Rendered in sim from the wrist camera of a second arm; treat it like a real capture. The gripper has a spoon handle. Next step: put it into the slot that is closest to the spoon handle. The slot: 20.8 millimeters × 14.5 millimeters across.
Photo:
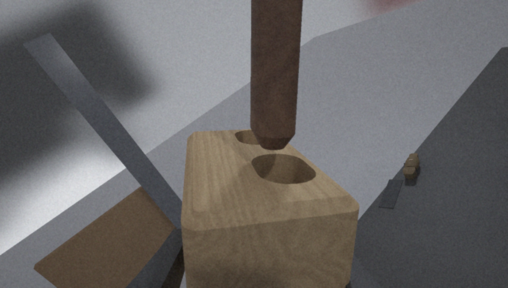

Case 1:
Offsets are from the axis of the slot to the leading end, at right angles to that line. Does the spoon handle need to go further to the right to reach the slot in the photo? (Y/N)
Y
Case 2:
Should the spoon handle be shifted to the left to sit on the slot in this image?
No
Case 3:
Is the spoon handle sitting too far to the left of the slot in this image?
Yes
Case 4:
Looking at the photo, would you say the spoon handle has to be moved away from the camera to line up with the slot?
No
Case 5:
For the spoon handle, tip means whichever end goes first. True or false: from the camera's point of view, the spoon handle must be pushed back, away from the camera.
False
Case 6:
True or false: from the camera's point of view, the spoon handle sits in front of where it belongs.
False
